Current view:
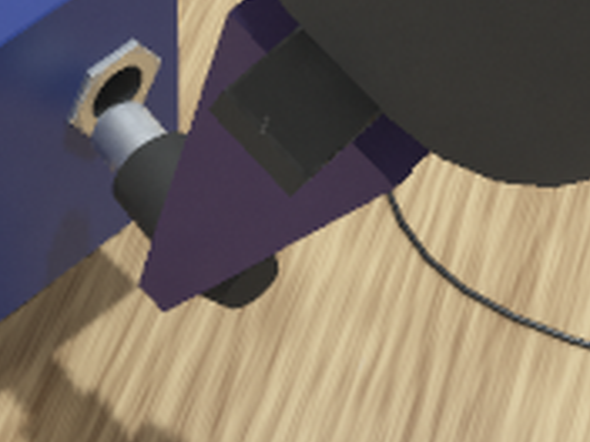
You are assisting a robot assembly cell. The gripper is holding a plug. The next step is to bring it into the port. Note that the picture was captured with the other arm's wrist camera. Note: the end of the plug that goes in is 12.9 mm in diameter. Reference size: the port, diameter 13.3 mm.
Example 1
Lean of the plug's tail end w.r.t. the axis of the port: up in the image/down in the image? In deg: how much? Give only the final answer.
7° down

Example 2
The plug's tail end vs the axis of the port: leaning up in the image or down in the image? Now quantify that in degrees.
7° down

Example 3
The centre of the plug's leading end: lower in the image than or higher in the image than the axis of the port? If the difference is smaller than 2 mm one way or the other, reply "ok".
lower

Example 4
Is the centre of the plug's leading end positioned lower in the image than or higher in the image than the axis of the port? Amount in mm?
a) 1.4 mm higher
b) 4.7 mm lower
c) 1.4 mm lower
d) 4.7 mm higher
b

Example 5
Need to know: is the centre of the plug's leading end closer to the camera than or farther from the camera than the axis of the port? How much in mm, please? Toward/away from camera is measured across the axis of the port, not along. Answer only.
2.6 mm closer
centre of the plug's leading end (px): (112, 121)
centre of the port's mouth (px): (117, 92)
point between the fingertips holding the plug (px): (211, 244)
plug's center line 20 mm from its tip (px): (170, 189)
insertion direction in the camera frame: [-0.65, -0.61, 0.45]
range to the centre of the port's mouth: 31.8 cm
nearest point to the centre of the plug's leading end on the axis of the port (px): (133, 107)
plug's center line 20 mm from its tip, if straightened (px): (182, 183)
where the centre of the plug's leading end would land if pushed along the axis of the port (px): (96, 106)
